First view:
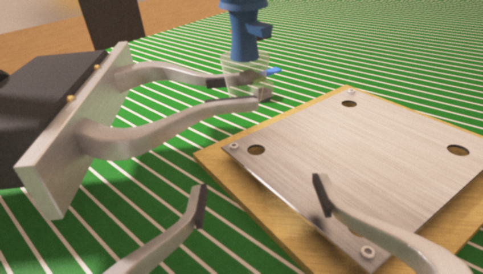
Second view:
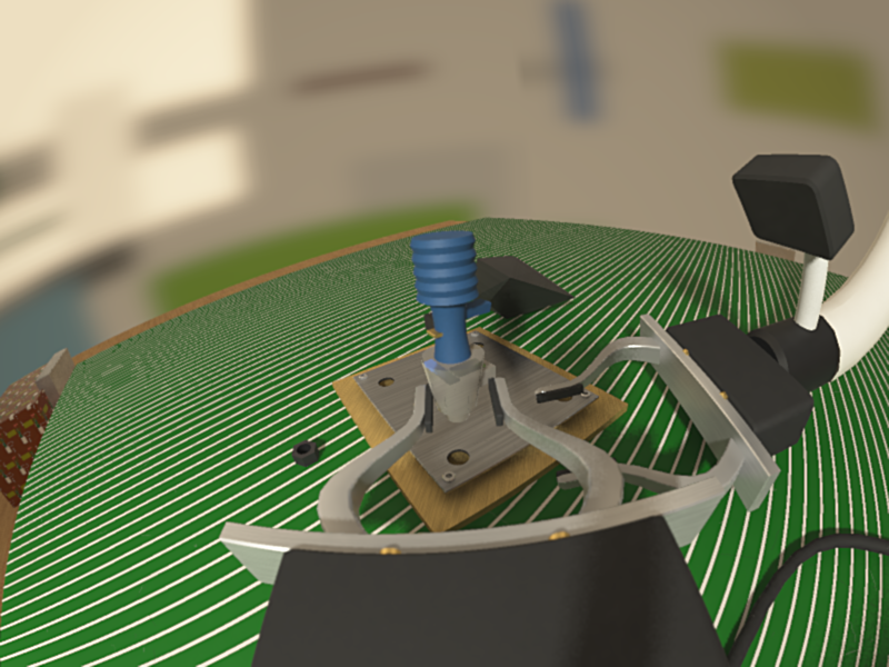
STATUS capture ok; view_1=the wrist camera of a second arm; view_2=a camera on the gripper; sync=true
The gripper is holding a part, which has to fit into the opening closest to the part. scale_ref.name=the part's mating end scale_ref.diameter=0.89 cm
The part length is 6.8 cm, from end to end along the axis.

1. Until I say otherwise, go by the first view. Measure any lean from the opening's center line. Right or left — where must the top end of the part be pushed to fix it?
It must be pushed to the left.

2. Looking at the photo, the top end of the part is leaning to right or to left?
right

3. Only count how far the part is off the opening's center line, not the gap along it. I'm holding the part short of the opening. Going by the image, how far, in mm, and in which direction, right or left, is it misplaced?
4.1 mm, left

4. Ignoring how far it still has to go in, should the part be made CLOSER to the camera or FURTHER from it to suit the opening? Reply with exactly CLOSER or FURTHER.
FURTHER

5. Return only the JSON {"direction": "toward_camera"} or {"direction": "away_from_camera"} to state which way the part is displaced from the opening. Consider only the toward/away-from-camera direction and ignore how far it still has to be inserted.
{"direction": "toward_camera"}
